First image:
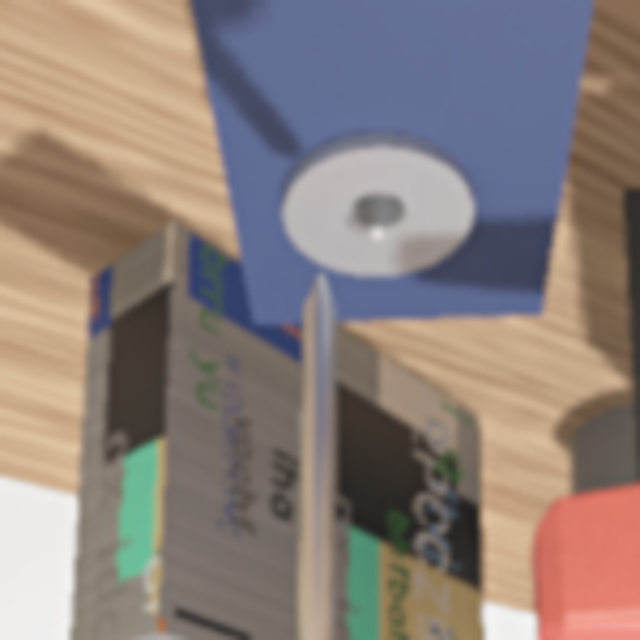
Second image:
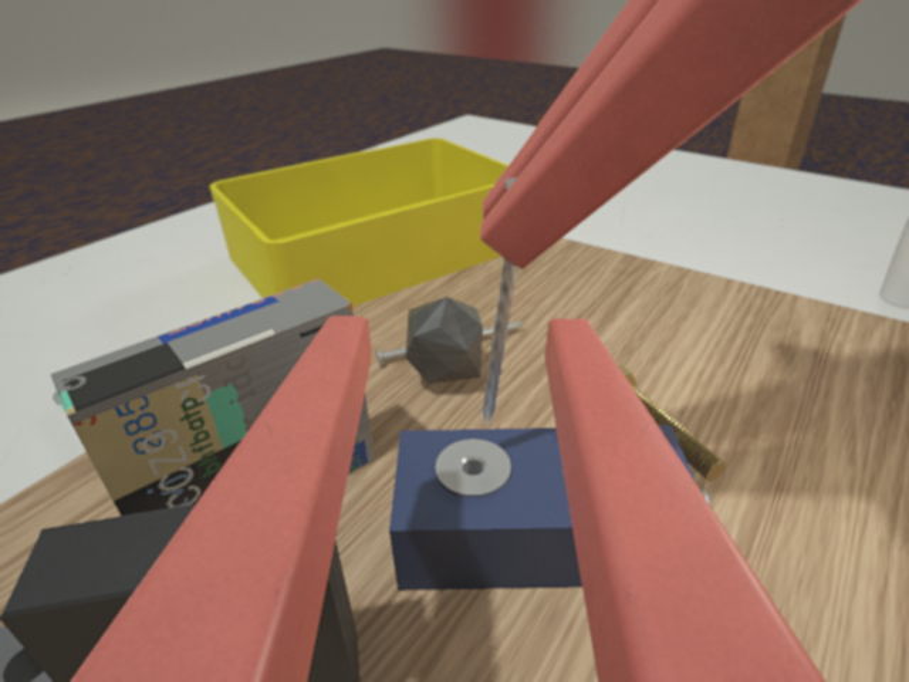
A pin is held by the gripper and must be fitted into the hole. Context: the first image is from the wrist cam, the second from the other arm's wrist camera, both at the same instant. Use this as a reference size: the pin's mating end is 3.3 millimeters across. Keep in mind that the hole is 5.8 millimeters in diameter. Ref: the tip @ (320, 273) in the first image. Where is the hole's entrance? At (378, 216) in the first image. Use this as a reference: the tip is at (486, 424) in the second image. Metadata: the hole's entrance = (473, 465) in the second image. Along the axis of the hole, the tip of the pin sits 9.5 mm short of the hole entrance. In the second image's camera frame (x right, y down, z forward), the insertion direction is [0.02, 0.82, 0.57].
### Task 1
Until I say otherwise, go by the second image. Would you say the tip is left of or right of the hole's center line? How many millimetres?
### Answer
3.6 mm right
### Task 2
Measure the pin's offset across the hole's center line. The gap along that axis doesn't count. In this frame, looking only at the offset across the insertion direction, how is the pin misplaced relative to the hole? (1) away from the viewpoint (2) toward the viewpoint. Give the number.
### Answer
1
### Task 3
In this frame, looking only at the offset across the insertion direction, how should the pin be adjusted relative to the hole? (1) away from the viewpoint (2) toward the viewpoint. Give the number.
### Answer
2
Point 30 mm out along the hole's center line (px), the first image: (378, 473)
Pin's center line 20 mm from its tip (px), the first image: (318, 438)
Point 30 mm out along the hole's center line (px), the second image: (471, 376)
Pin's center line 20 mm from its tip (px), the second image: (495, 364)
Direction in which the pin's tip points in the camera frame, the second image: [-0.09, 0.81, 0.58]
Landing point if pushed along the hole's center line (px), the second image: (486, 449)
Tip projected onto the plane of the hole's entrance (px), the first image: (321, 194)
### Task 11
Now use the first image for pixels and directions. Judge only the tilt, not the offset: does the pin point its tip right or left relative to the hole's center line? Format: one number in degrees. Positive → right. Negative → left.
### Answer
0
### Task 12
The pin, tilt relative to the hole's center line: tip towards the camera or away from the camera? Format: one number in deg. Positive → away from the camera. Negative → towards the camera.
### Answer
6
